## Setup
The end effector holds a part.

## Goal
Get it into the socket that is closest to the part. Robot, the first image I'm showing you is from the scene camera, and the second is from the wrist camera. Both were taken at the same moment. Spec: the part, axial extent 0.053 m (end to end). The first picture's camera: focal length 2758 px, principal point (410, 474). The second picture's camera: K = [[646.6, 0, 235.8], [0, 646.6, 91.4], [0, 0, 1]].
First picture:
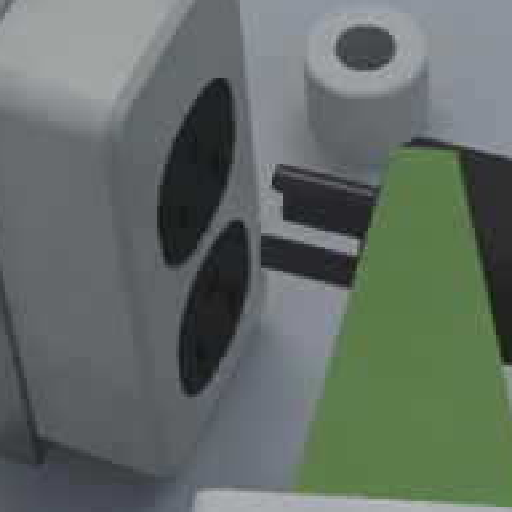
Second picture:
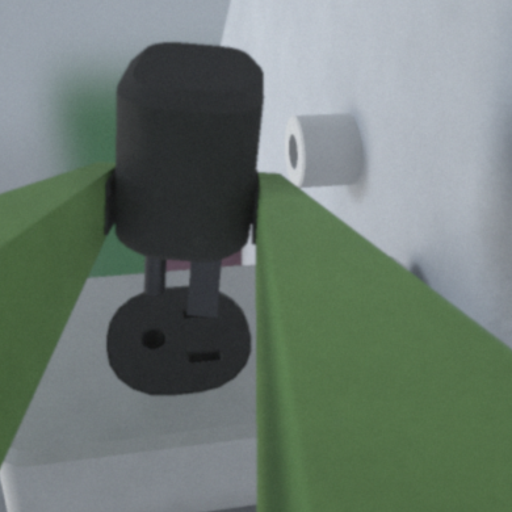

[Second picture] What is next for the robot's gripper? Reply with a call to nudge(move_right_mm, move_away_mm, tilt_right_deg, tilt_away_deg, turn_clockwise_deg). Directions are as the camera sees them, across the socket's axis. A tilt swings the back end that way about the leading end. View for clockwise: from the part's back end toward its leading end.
nudge(-0.3, 1.0, -2, -7, -12)
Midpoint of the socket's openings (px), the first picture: (197, 173)
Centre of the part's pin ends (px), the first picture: (273, 203)
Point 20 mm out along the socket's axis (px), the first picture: (305, 207)
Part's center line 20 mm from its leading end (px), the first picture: (386, 231)
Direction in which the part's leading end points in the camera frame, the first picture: [-0.96, -0.25, 0.12]
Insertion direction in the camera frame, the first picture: [-0.93, -0.31, 0.22]
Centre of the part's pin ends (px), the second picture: (181, 293)
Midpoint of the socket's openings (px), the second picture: (179, 335)
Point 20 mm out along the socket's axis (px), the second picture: (180, 271)
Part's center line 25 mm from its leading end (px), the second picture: (187, 194)
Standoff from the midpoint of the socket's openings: 14.5 mm
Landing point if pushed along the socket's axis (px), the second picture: (180, 339)
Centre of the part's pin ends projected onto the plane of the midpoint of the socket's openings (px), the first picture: (195, 179)
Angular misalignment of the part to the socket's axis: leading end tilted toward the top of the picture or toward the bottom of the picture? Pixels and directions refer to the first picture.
Down
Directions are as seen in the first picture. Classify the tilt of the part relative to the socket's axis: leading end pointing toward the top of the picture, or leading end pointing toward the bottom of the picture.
Down
